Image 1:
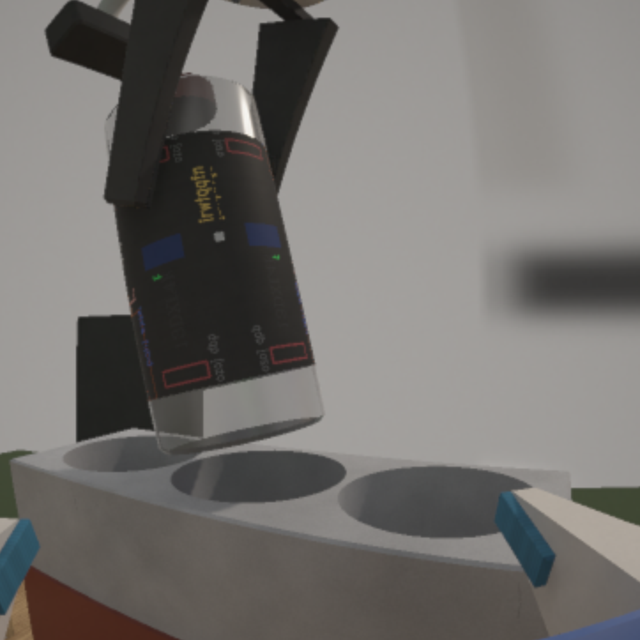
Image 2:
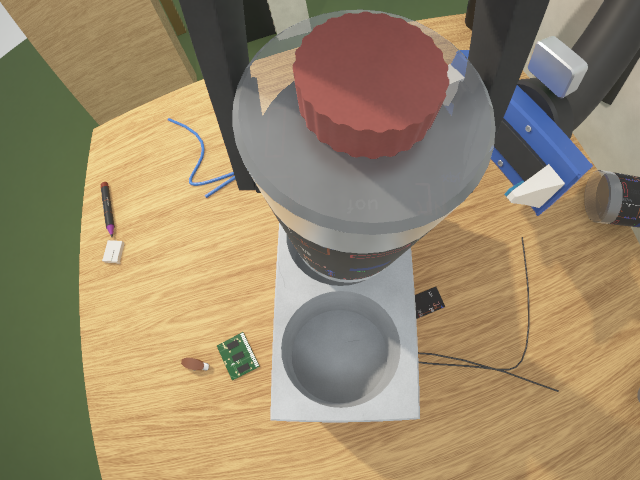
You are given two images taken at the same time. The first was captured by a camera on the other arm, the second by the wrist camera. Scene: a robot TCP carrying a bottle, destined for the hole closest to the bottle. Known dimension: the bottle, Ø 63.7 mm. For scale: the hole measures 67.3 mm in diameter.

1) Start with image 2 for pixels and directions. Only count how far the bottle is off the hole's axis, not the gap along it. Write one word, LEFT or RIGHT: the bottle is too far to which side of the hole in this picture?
RIGHT
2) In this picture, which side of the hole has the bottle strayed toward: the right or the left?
It has strayed toward the right.
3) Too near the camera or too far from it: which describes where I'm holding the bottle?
Too near the camera.
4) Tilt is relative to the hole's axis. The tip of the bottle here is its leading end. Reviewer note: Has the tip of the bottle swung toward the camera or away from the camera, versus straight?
The tip has swung 12.1° away from the camera.
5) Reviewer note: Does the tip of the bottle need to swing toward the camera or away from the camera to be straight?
The tip needs to swing 12.1° toward the camera.
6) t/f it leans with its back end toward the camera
true
